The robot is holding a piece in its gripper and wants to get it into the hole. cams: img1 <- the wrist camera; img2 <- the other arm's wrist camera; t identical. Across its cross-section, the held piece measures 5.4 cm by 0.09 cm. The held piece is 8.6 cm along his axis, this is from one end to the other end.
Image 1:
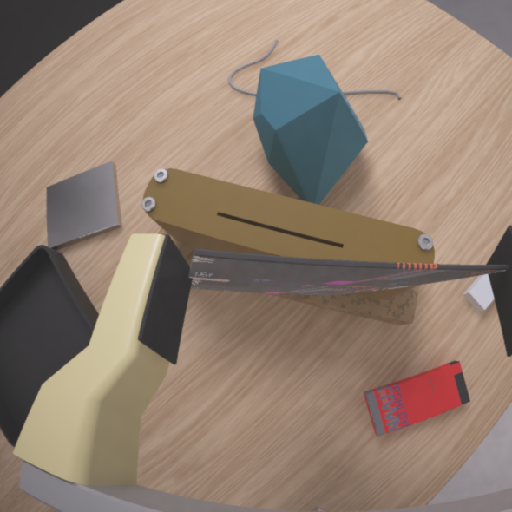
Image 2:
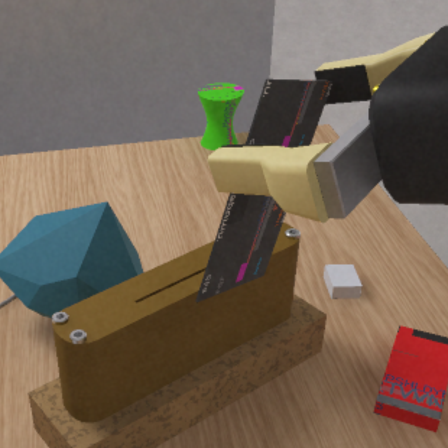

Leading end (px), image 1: (260, 292)
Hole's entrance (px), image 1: (278, 229)
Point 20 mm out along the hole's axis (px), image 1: (274, 212)
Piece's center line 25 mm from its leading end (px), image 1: (278, 288)
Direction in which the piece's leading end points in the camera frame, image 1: [-0.40, 0.28, 0.87]
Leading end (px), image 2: (231, 288)
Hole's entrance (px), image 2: (185, 278)
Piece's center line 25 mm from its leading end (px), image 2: (250, 233)
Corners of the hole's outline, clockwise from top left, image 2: (135, 300), (229, 256), (232, 257), (137, 302)
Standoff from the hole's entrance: 10.4 mm
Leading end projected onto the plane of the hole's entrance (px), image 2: (230, 307)
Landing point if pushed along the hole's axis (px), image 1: (263, 295)

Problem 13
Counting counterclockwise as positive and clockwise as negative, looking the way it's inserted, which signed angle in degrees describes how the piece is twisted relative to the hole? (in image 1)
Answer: 14.6°

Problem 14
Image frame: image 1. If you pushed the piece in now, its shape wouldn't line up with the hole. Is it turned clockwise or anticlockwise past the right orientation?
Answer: It's turned anticlockwise past it.

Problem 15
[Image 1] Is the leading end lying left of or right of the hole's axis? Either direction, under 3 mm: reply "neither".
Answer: Left

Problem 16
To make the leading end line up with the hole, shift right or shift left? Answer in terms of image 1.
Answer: Right

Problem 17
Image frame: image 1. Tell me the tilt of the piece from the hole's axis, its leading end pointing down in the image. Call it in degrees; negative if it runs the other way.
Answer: -4.4

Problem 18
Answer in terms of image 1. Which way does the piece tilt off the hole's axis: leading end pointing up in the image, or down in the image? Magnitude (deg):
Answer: 4.4 deg up

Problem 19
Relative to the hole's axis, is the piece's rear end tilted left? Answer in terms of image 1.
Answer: No

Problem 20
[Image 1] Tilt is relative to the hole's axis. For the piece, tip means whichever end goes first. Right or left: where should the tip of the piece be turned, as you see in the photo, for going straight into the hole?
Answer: right

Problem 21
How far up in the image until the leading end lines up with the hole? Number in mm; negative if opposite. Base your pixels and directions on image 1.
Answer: 27.3

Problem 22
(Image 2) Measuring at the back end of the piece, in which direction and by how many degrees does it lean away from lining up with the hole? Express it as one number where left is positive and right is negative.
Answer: -14.7°

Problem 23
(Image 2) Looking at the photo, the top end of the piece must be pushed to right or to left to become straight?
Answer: left
